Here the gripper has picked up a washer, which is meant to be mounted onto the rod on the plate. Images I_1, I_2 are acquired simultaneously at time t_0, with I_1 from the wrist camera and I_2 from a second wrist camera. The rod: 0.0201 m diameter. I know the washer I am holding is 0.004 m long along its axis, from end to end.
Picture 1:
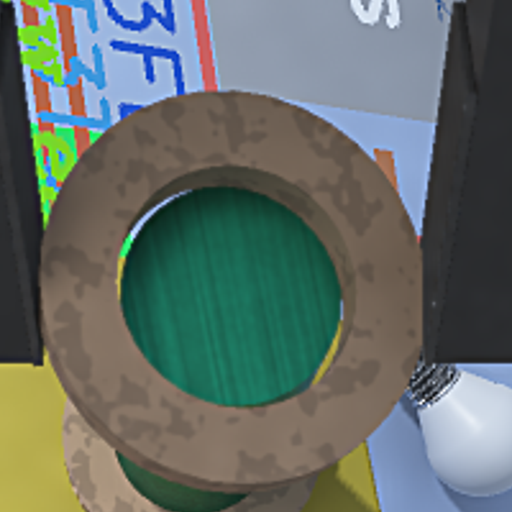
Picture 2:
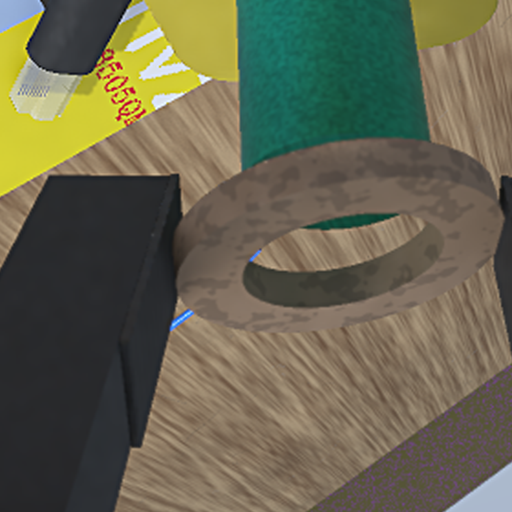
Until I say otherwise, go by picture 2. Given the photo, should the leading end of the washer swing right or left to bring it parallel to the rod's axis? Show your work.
Leading end at (336, 225)
10 mm back along its center line: (355, 316)
If it were straight, that would be at (344, 318)
The difference has a component of 10.8 px right
At about 10.3 px/mm, that's 10.8 / 10.3 = 1.0 mm
Its rear end leans asin(1.0 / 10) = 6° that way, so its leading end points left
=> right
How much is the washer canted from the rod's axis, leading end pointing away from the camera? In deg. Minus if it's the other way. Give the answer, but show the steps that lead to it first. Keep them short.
If it were straight, the washer would be seen about 63° from end-on
It's seen about 63° from end-on
Its rear end leans 63 - 63 = 0°
=> 0
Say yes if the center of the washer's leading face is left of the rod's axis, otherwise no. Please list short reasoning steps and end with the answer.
Leading end at (336, 225), rod at (339, 185)
Gap along the axis ≈ 3.6 mm
Pushed straight on, it lands at (333, 195)
Its miss has a component of 6.3 px left
Scale that way ≈ 9.64 px/mm
Offset = 6.3 / 9.64 = 0.7 mm
=> yes
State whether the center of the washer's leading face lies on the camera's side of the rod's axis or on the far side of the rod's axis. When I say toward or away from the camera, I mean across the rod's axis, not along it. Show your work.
Picture 2: leading end at (336, 225), rod at (339, 185)
Picture 1: leading end at (229, 303), rod at (232, 294)
Let g be the gap along the axis, d the offset away from picture 2's camera, and s the offset to the right in picture 2
s ≈ -0.7 mm
In picture 2 it looks 4.1 mm out along the axis: 0.87 g + 0.49 d = 4.1
In picture 1 it looks -0.8 mm out along the axis: 0.33 g - 0.9 d + 0.28 s = -0.8
Solving: g = 3.6 mm, d = 2.0 mm
=> far side
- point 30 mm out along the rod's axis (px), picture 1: (270, 151)
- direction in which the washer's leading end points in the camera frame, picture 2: [-0.20, -0.81, 0.55]
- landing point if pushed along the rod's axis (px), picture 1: (225, 316)
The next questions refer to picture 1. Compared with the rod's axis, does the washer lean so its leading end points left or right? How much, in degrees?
6° left
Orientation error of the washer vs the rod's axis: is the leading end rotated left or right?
left
